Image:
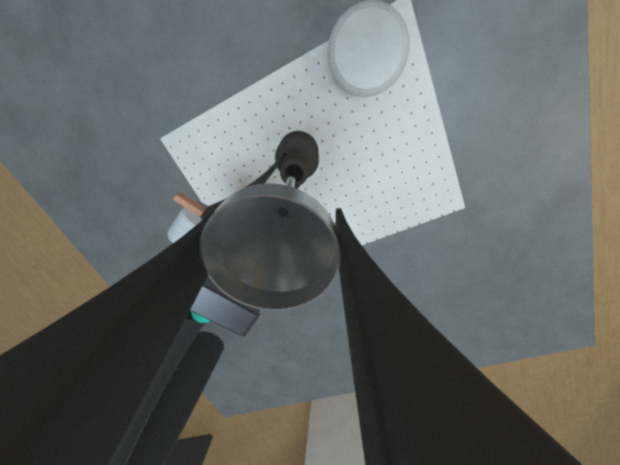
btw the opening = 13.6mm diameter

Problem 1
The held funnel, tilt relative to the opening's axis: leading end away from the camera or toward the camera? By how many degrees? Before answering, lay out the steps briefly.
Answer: If it were straight, the held funnel would be seen about 19° from end-on
It's seen about 19° from end-on
Its tail end leans 19 - 19 = 0°
Answer: 0 degrees

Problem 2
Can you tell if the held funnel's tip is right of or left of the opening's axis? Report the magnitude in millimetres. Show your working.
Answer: Leading end at (291, 180), opening at (293, 173)
Gap along the axis ≈ 26.2 mm
Pushed straight in, it lands at (293, 169)
Its miss has a component of 1.2 px left
Scale that way ≈ 1.4 px/mm
Offset = 1.2 / 1.4 = 0.9 mm
Answer: left, 0.9 mm

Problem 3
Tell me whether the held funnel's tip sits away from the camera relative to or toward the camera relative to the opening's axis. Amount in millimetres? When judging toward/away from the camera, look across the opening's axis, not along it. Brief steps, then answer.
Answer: Leading end at (291, 180), opening at (293, 173)
Gap along the axis ≈ 26.2 mm
Pushed straight in, it lands at (293, 169)
Its miss has a component of 4.2 px toward the camera
Scale that way ≈ 1.36 px/mm
Offset = 4.2 / 1.36 = 3.1 mm
Answer: toward, 3.1 mm

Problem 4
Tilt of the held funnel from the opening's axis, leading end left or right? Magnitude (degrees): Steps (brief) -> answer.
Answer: Leading end at (291, 180)
50 mm back along its center line: (282, 214)
If it were straight, that would be at (283, 214)
The difference has a component of 0.7 px left
At about 2.16 px/mm, that's 0.7 / 2.16 = 0.3 mm
Its tail end leans asin(0.3 / 50) = 0° that way
Answer: 0 degrees

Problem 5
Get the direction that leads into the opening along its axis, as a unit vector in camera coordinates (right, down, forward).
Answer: [-0.01, -0.49, 0.87]

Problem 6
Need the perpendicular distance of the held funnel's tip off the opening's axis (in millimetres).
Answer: 3.2 mm
